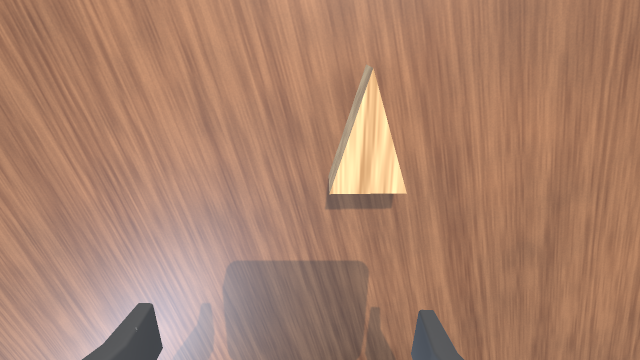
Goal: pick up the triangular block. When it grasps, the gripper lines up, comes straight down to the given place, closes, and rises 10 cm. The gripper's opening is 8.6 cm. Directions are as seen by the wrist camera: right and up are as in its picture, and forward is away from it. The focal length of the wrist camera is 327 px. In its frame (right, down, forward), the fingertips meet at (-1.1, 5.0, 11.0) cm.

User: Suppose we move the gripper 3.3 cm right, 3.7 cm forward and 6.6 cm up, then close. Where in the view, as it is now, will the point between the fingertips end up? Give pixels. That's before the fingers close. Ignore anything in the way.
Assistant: (368, 144)

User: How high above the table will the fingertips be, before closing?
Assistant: 0.7 cm

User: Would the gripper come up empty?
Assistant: No.
